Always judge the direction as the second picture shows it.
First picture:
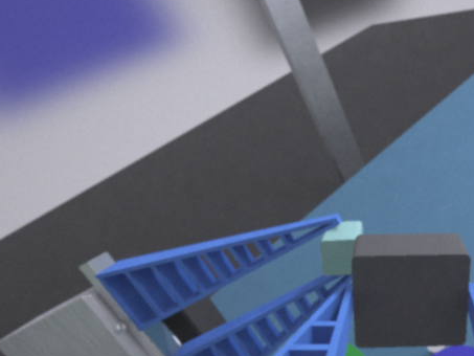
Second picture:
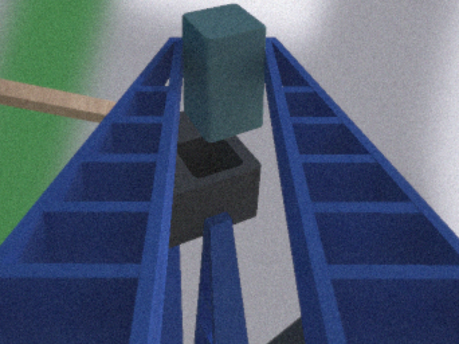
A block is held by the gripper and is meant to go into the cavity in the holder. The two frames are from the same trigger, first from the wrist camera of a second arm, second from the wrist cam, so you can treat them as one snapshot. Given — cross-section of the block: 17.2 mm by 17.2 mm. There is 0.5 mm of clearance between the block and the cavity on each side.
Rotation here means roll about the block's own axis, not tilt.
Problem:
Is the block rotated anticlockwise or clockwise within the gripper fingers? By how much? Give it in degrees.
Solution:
anticlockwise, 26°
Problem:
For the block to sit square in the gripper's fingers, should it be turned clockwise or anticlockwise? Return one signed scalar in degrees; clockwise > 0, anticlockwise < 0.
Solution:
26
